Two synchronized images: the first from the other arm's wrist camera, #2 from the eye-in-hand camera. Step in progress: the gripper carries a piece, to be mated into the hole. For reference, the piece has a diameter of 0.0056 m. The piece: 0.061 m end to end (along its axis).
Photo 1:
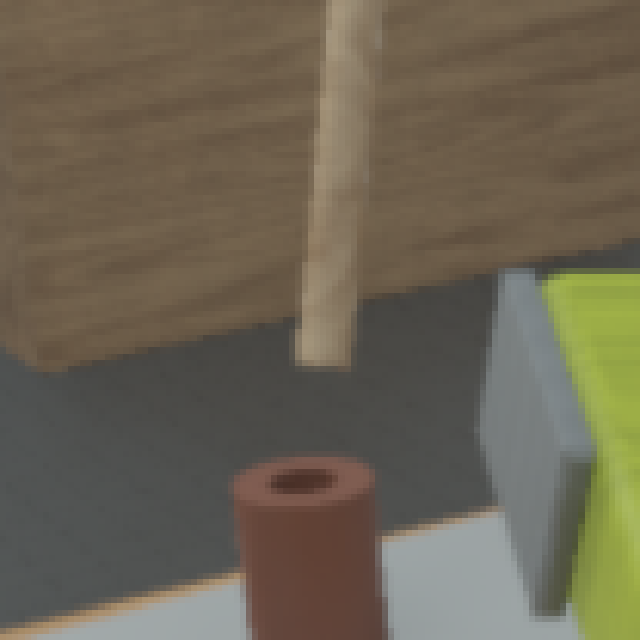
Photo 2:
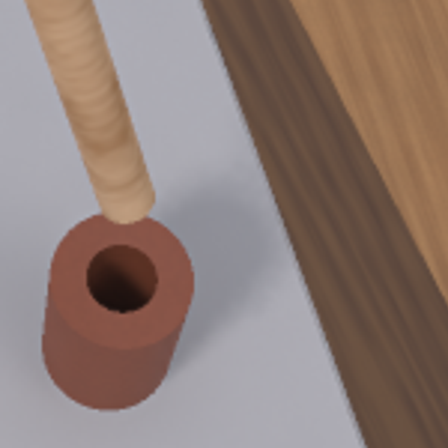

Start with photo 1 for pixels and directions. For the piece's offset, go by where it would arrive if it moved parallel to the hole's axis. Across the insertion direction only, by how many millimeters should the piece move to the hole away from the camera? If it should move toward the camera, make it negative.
-1.0 mm
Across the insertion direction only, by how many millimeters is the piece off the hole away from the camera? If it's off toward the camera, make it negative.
+1.0 mm
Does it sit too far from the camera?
Yes.
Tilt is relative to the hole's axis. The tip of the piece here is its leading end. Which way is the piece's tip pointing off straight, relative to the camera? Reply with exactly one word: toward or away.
toward
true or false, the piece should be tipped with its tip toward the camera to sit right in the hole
false
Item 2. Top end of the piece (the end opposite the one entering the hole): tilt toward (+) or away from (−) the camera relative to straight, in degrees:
-19°
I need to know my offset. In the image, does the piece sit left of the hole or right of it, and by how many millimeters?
Right of it, 3.4 mm
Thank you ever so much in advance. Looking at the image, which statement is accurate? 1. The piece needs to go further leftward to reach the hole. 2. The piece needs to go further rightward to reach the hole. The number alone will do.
1
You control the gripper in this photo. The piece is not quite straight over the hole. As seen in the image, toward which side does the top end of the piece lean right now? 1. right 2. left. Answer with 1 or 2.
1
